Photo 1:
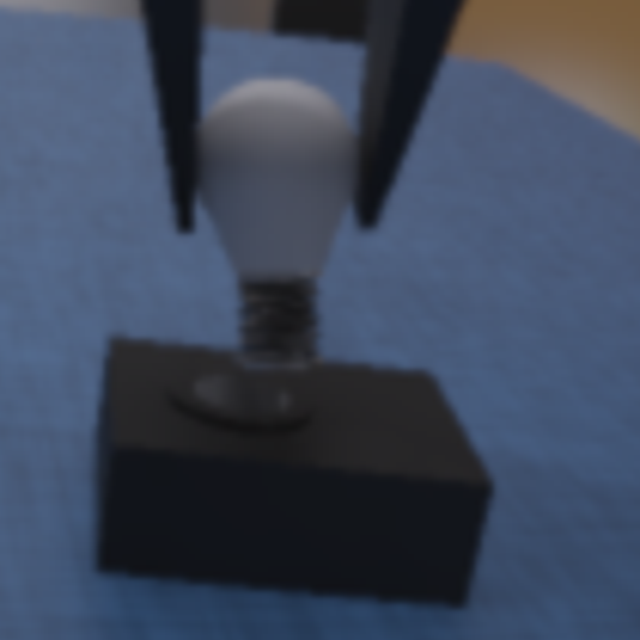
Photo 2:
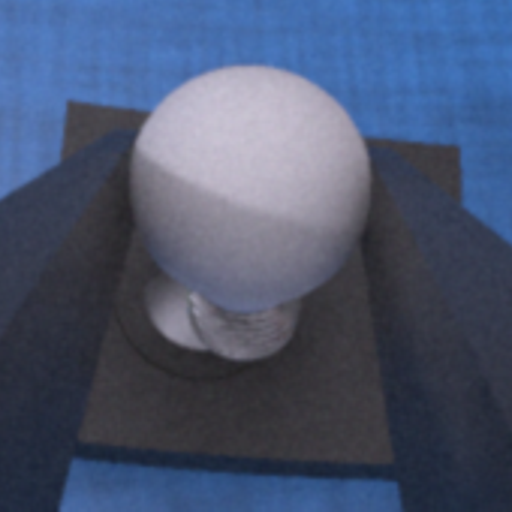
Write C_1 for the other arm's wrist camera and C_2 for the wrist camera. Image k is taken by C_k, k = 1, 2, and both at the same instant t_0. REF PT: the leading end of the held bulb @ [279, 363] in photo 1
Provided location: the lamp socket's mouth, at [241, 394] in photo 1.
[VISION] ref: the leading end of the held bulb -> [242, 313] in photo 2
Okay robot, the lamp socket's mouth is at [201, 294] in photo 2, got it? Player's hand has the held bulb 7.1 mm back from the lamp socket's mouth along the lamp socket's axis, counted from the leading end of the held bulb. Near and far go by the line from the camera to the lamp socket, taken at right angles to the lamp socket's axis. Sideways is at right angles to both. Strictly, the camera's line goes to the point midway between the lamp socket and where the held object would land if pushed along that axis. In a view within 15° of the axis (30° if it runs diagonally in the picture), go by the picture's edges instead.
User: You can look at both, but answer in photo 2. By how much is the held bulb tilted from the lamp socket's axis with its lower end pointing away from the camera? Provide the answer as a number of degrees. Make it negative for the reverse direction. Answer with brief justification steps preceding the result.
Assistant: Lower end at [242, 313]
30 mm back along its center line: [250, 185]
If it were straight, that would be at [289, 248]
The difference has a component of 36.7 px away from the camera
At about 8.8 px/mm, that's 36.7 / 8.8 = 4.2 mm
Its back end leans asin(4.2 / 30) = 8° that way, so its lower end points towards the camera
=> -8
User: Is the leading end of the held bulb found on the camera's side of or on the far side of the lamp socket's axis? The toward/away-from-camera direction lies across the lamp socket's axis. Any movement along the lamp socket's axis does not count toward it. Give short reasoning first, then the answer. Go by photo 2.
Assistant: Photo 2: lower end at [242, 313], lamp socket at [201, 294]
Photo 1: lower end at [279, 363], lamp socket at [241, 394]
Let g be the gap along the axis, d the offset away from photo 2's camera, and s the offset to the right in photo 2
s ≈ 5.8 mm
In photo 2 it looks 0.3 mm out along the axis: 0.28 g + 0.96 d - 0.06 s = 0.3
In photo 1 it looks 5.5 mm out along the axis: 0.94 g + 0.33 d - 0.11 s = 5.5
Solving: g = 7.0 mm, d = -1.4 mm
=> Camera's side
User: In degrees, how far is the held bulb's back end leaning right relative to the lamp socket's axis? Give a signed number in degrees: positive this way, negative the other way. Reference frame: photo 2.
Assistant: -14
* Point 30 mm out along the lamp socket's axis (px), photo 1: [270, 207]
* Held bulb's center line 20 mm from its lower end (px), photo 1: [277, 230]
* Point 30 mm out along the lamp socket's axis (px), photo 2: [238, 228]
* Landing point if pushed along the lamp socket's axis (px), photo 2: [234, 325]
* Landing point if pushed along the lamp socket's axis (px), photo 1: [272, 406]
